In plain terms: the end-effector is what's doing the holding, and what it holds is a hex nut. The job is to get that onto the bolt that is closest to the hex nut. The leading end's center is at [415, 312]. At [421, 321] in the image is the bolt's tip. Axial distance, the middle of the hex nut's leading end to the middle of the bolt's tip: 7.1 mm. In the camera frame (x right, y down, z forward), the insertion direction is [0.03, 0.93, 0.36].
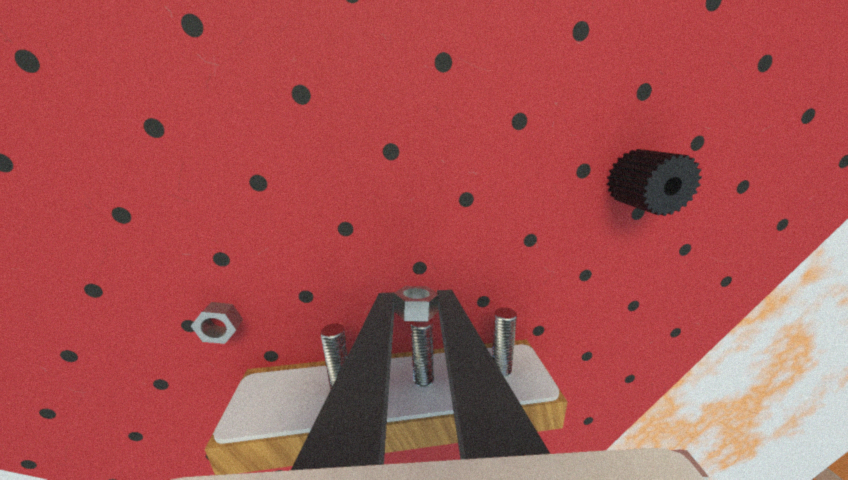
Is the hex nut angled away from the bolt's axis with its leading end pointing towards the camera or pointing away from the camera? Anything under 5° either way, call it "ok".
Towards

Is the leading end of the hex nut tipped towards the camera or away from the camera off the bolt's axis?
Towards

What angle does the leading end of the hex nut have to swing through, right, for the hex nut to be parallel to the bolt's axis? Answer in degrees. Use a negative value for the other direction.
4

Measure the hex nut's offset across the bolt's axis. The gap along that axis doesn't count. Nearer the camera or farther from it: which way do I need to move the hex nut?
Farther from it.

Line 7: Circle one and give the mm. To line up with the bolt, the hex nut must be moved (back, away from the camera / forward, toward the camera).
Back, away from the camera, 3.6 mm

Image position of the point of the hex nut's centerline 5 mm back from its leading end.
[416, 301]

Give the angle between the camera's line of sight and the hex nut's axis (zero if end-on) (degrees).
64

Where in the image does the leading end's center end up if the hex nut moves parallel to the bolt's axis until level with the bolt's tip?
[416, 326]
